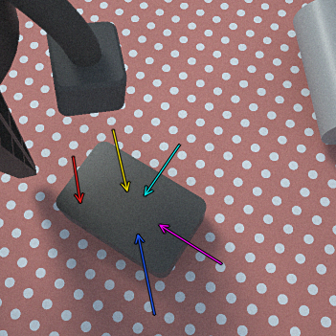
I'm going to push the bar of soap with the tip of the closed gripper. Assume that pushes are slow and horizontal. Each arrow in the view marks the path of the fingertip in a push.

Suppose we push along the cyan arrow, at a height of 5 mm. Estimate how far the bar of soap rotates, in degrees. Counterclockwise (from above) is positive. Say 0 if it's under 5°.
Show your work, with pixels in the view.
The push goes from (179, 144) to (145, 194).
In the view, it goes mostly down.
The center of mass is at (132, 209).
The push's line passes through the center of mass.
Pushing down, through the center of mass, slides it with almost no turn.
Answer: 0
